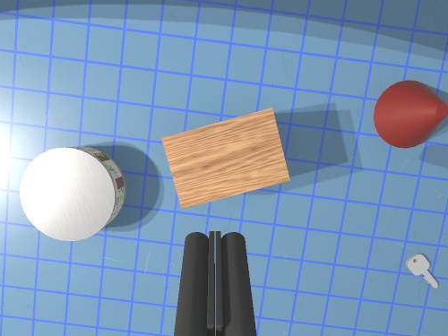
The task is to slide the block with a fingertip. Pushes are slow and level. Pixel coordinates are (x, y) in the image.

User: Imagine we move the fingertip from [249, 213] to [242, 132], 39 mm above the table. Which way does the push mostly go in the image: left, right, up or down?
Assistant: up

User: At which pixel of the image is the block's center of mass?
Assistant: [224, 156]

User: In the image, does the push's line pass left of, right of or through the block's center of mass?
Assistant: Right of it

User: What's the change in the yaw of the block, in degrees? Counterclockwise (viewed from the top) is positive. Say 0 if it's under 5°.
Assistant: 38
